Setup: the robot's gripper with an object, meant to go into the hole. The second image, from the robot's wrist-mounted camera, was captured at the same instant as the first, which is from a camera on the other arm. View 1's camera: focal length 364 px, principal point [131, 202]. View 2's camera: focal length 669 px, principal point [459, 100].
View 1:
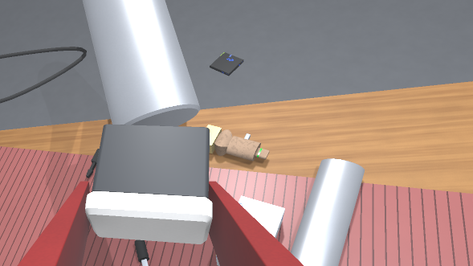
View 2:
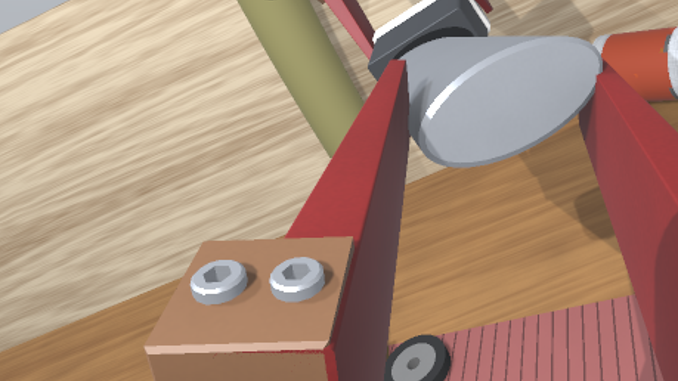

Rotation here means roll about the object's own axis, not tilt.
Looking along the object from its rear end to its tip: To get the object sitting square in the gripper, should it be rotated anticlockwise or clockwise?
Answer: clockwise

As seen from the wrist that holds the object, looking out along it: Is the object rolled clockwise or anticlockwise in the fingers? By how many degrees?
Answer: anticlockwise, 25°

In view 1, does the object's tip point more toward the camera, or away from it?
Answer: toward
